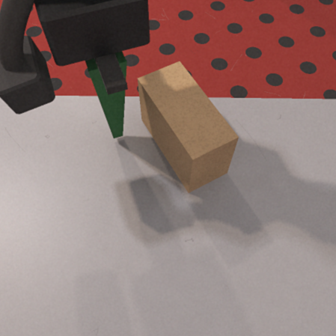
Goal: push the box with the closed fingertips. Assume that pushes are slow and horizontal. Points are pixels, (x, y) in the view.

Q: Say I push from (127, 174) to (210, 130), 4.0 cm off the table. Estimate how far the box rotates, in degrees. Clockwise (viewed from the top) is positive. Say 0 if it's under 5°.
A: -40
